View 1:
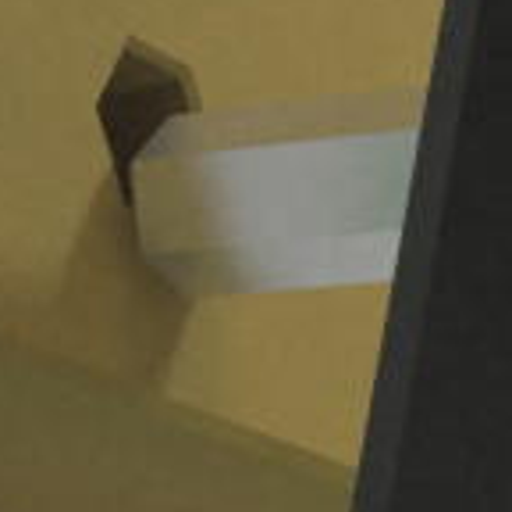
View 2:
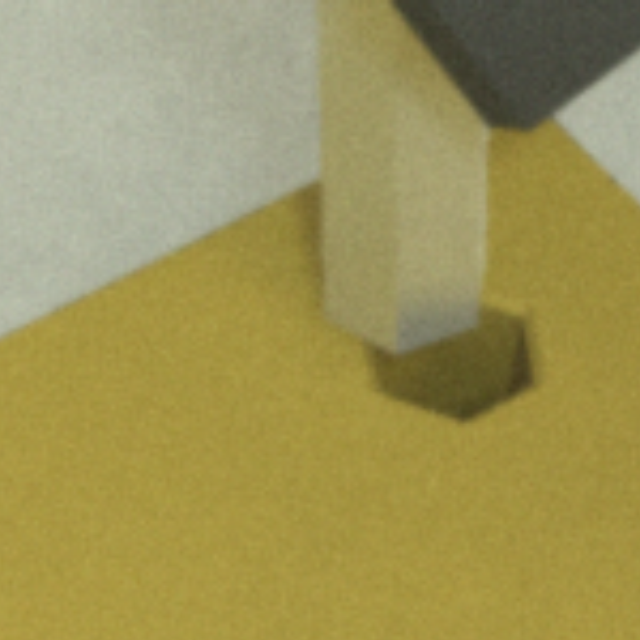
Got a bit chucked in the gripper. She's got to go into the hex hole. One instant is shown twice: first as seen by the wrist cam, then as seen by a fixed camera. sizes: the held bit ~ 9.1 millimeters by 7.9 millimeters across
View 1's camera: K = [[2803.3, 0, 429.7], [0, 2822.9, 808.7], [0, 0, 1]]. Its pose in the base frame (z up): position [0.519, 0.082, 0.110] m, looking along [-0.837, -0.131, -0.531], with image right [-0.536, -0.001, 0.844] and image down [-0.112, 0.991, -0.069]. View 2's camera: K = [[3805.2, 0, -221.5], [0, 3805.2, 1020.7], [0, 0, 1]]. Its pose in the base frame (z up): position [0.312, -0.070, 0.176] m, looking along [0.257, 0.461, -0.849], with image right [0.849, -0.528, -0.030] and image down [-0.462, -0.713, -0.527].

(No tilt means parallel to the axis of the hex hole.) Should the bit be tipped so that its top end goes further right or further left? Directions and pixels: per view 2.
right
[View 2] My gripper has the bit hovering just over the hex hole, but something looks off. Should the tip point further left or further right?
Further left.
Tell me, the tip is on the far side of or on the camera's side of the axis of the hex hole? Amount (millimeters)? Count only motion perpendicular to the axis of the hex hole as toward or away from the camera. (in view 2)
3 mm to the far side
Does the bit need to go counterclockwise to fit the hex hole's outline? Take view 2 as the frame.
Yes
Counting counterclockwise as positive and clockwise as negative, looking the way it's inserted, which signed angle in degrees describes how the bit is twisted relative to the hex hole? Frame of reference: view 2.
-12°
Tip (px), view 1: (169, 208)
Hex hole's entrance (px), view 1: (159, 136)
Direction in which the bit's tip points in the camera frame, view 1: [-0.88, -0.01, 0.47]
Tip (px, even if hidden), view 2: (404, 297)
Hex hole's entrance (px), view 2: (451, 347)
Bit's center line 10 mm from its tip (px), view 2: (404, 159)
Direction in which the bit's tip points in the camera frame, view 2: [0.14, 0.54, 0.83]
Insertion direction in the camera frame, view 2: [0.03, 0.53, 0.85]
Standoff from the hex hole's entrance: 1 mm
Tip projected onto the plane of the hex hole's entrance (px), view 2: (403, 304)
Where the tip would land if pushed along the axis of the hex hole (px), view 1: (161, 210)
